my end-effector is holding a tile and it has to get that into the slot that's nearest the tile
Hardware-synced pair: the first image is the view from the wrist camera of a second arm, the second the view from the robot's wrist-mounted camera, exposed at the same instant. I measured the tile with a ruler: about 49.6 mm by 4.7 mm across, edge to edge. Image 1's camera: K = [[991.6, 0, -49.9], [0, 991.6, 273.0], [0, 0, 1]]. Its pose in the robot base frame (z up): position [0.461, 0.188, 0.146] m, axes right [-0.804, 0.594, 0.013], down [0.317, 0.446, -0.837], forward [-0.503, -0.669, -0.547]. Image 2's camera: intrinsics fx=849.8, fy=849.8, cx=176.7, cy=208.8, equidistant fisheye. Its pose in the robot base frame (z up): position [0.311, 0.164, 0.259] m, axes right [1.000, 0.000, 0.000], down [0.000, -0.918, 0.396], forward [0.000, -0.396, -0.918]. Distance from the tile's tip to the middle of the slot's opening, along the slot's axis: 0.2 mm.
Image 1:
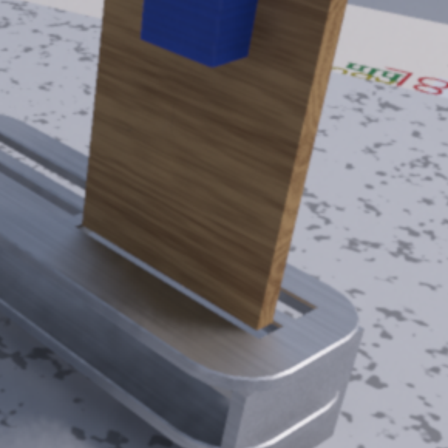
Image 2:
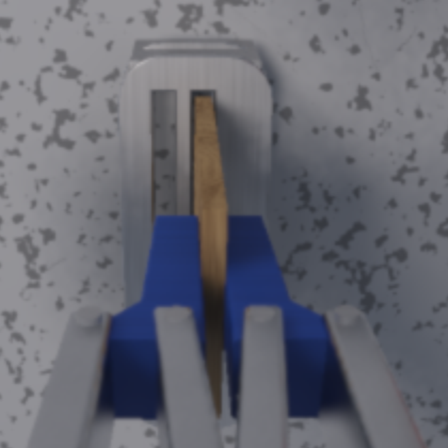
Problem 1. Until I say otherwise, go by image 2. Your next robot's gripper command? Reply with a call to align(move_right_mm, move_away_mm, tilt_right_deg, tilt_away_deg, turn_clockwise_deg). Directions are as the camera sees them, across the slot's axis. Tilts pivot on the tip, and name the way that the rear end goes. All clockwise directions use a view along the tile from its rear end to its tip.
align(0.0, -0.5, 0, 0, 0)
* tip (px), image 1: (169, 271)
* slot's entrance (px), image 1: (171, 272)
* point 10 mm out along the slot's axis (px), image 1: (178, 231)
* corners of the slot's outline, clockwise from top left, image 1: (78, 226), (98, 218), (280, 325), (259, 337)
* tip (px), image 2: (202, 179)
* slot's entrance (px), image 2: (202, 177)
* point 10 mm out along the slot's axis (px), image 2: (203, 191)
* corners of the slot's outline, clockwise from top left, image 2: (192, 91), (214, 91), (211, 257), (190, 257)
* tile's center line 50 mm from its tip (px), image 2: (208, 258)
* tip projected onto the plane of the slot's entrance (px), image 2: (202, 179)
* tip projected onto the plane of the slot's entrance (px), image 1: (169, 271)
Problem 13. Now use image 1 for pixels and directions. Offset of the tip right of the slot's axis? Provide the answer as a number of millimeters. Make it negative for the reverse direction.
-0.4
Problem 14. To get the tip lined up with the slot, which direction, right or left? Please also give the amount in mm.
right, 0.4 mm
